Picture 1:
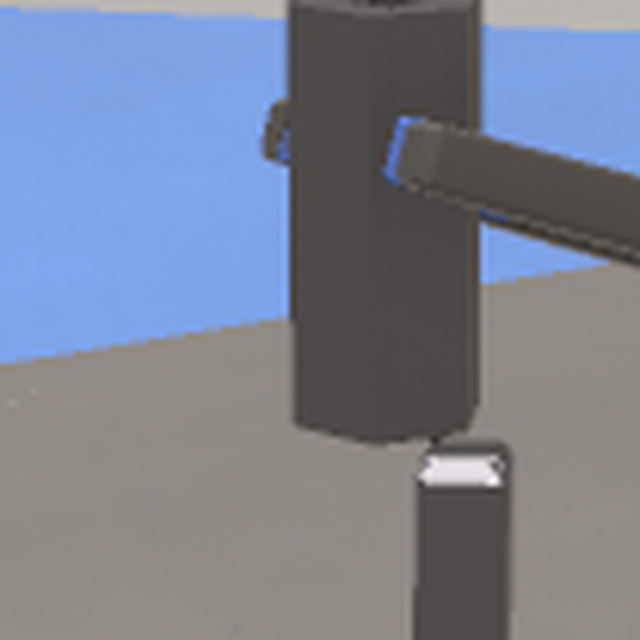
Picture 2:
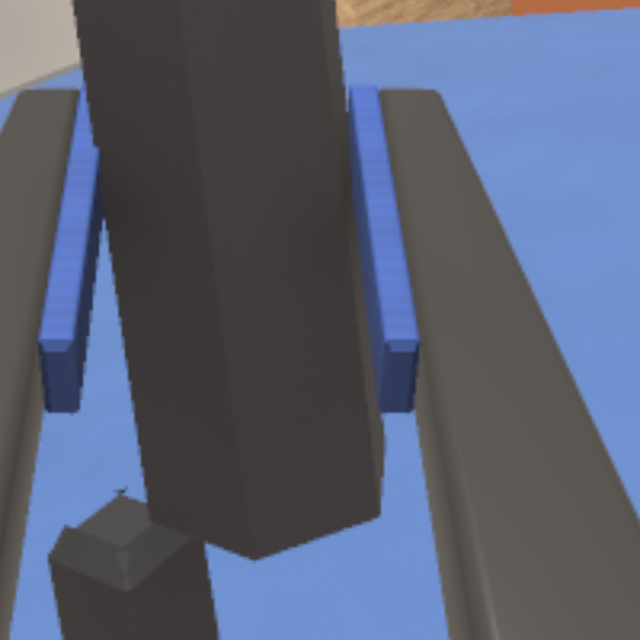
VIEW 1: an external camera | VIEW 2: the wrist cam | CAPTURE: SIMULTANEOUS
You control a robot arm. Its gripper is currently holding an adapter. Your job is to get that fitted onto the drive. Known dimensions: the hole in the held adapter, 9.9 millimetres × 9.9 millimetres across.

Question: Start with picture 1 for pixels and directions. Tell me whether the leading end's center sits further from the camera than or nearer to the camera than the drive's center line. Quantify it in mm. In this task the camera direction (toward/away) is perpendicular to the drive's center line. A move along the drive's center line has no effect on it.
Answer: 10 mm further
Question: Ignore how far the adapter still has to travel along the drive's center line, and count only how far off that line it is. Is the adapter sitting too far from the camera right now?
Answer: Yes
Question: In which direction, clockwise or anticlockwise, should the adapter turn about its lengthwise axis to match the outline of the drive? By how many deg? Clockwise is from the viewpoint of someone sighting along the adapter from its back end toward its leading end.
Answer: 30.7° anticlockwise
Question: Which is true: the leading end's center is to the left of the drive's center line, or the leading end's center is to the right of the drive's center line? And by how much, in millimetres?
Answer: 8 mm left
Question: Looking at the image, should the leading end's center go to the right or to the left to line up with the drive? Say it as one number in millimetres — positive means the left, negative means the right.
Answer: -8
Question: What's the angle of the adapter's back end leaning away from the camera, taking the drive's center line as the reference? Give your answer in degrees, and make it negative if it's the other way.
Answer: 0.5
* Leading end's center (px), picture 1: (388, 414)
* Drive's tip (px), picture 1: (465, 449)
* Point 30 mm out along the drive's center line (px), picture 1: (469, 167)
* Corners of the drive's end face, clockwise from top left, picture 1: (432, 434), (507, 438), (499, 463), (423, 460)
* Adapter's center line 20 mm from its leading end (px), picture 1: (386, 231)
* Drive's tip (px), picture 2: (121, 519)
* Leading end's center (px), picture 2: (272, 484)
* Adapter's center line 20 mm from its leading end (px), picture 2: (242, 257)
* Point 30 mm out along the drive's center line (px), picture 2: (62, 172)
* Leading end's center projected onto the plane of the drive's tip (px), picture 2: (272, 487)
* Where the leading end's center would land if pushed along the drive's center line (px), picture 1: (388, 417)
